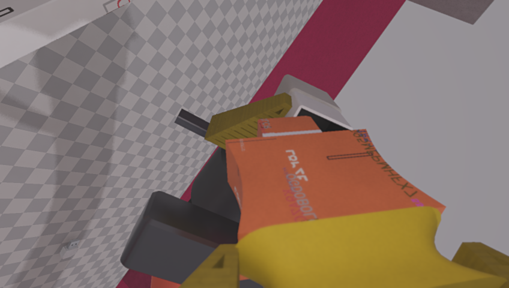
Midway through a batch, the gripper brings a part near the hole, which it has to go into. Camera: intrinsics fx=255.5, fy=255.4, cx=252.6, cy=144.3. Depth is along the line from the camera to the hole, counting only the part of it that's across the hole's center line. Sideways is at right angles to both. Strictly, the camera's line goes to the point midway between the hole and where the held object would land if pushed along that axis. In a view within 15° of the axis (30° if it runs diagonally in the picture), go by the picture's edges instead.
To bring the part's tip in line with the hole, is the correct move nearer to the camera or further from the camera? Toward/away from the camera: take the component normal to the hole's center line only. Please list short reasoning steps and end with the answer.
Leading end at (282, 128), hole at (317, 133)
Gap along the axis ≈ 10.7 mm
Pushed straight in, it lands at (279, 119)
Its miss has a component of 26.9 px nearer to the camera
Scale that way ≈ 1.73 px/mm
Offset = 26.9 / 1.73 = 15.5 mm
Final answer: further
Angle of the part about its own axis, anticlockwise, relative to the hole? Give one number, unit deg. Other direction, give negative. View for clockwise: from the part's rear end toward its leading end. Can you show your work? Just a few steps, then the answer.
Across its leading end, its midline runs from (259, 130) to (304, 126)
Matched to the hole, that would run from (261, 121) to (301, 135)
So it's rolled about 25° anticlockwise
Final answer: 25
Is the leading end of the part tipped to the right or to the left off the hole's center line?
left
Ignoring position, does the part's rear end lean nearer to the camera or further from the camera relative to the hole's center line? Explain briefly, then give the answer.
Leading end at (282, 128)
50 mm back along its center line: (323, 210)
If it were straight, that would be at (300, 202)
The difference has a component of 16.3 px further from the camera
At about 2.46 px/mm, that's 16.3 / 2.46 = 6.6 mm
Its rear end leans asin(6.6 / 50) = 8° that way, so its leading end points nearer to the camera
Final answer: further
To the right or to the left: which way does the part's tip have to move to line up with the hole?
right
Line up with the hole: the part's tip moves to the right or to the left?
right
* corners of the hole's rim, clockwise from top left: (302, 109), (348, 130), (330, 155), (286, 136)
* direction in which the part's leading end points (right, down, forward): [-0.16, -0.56, 0.82]
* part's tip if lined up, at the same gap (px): (322, 143)
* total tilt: 10°
